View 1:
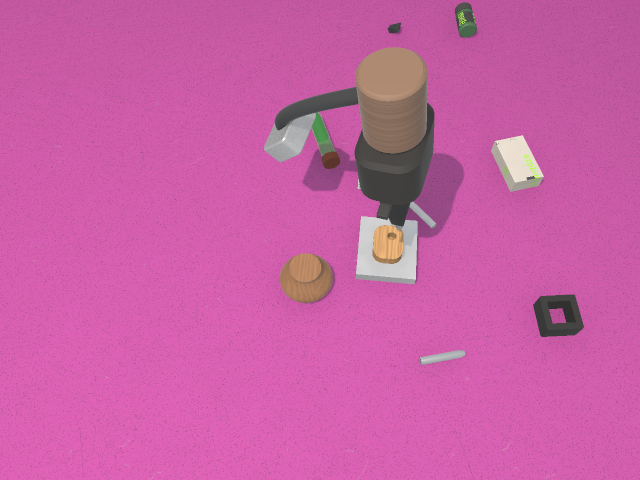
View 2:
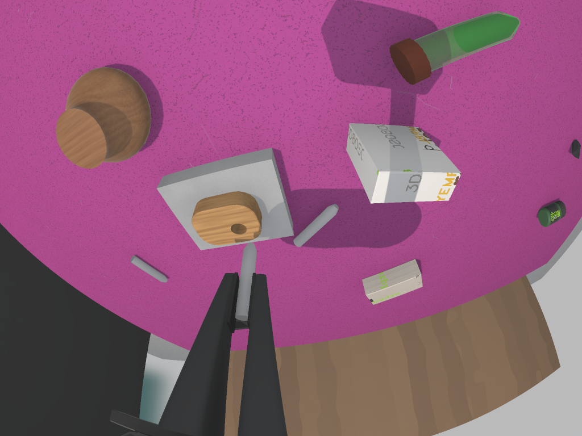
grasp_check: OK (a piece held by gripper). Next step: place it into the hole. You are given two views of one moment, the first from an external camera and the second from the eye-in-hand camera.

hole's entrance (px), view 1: (391, 236)
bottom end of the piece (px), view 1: (398, 228)
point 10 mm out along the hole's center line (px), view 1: (392, 231)
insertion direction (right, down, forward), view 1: [0.03, 0.47, 0.88]
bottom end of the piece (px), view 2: (250, 244)
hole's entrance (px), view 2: (238, 229)
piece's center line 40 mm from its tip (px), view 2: (244, 306)
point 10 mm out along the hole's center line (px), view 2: (237, 242)
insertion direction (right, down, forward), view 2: [-0.04, -0.72, 0.69]
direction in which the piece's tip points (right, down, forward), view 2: [0.01, -0.72, 0.69]
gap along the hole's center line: 8.2 mm
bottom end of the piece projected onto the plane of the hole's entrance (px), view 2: (251, 234)
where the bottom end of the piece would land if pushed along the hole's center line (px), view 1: (398, 231)
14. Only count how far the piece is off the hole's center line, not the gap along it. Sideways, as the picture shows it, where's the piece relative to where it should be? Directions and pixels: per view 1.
Too far right
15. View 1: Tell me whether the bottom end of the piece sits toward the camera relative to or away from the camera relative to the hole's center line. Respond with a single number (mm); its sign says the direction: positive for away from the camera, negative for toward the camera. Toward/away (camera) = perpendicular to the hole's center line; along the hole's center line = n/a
6.9
